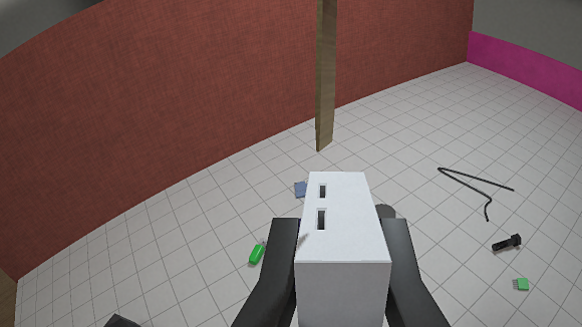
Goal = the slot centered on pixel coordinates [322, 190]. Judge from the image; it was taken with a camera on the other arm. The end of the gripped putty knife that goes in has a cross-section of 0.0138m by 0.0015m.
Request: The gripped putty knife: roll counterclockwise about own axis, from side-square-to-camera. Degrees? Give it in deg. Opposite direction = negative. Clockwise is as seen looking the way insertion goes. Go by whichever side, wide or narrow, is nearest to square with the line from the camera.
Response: -16.7
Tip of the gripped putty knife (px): (324, 146)
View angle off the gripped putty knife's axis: 76.0 degrees
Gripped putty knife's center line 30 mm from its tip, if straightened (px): (325, 41)
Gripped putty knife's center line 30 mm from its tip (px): (326, 41)
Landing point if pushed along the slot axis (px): (324, 226)
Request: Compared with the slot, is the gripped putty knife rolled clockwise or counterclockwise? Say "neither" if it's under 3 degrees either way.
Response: Clockwise
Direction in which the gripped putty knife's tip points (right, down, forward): [-0.02, 0.91, 0.41]
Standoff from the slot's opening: 26.2 mm
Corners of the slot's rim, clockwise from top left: (320, 183), (325, 183), (325, 197), (319, 197)
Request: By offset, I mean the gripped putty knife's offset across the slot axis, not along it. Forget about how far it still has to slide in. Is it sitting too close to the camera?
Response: Yes
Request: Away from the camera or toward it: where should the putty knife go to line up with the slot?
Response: Away from it
